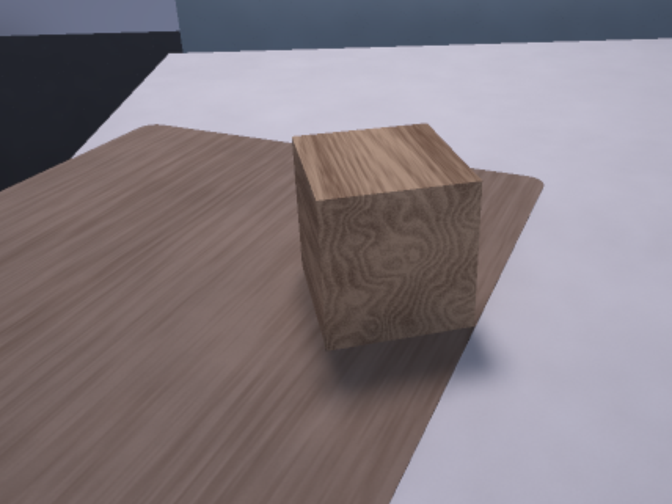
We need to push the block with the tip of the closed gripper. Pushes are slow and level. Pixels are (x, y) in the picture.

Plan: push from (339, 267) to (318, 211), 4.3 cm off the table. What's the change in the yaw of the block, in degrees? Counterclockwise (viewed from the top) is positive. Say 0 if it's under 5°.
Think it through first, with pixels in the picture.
In the picture, it goes mostly up.
The center of mass is at (380, 228). Projected to the push's height, it's at (379, 189).
The push's line passes left of the center of mass.
Pushing up, left of the center of mass, turns it clockwise.
Answer: -29
